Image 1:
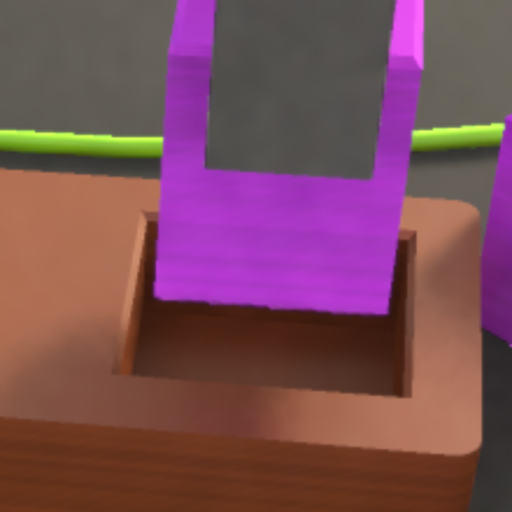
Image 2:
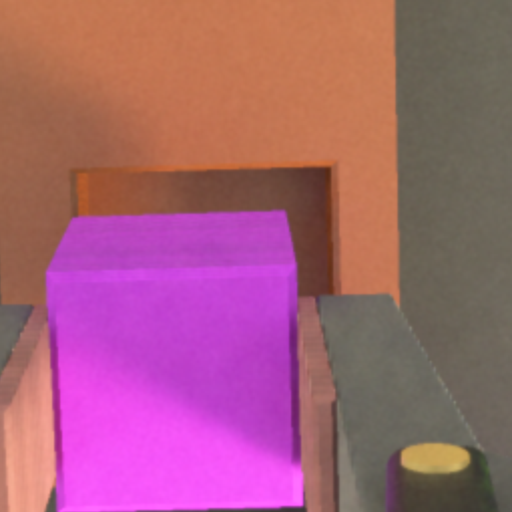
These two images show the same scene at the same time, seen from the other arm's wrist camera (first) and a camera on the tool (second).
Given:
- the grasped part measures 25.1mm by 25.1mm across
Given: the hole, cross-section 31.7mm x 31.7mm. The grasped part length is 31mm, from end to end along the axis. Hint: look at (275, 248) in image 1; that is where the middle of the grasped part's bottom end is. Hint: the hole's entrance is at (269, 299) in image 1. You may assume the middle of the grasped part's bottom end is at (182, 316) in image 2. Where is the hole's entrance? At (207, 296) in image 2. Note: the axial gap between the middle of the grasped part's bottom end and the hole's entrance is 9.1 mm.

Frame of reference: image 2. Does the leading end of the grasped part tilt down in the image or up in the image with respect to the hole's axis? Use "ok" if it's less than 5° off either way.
ok

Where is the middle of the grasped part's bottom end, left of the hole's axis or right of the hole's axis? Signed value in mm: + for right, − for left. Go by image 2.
-2.9

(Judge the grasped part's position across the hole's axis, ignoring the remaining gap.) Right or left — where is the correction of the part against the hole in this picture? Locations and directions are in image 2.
Right

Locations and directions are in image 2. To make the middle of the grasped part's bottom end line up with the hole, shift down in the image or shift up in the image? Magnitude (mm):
Up, 0.3 mm
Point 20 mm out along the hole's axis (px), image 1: (284, 150)
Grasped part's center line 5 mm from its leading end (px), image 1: (279, 210)
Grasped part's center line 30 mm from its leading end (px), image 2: (175, 389)
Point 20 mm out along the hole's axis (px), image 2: (205, 337)
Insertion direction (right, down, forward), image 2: [0.02, -0.14, 0.99]
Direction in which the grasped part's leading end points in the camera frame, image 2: [0.01, -0.14, 0.99]
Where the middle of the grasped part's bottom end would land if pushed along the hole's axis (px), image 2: (185, 298)
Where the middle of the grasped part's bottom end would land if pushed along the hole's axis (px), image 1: (269, 314)
